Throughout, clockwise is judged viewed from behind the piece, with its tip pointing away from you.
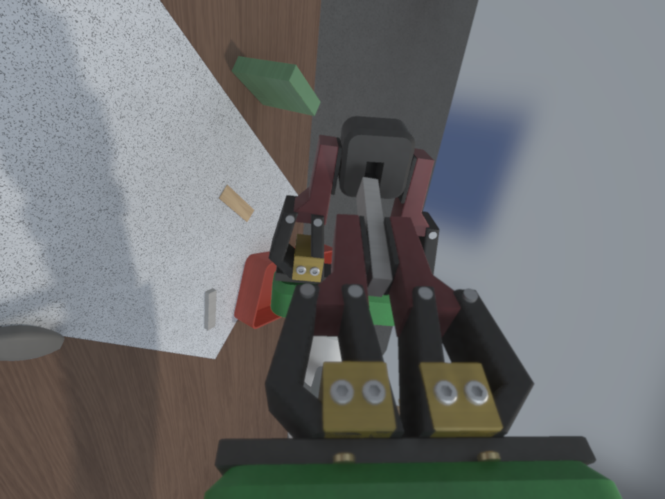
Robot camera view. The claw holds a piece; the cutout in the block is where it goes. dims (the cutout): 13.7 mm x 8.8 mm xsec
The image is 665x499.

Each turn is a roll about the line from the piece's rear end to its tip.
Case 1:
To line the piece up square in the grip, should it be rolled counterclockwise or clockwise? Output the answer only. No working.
Counterclockwise
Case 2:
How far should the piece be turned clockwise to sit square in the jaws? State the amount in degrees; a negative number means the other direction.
-7
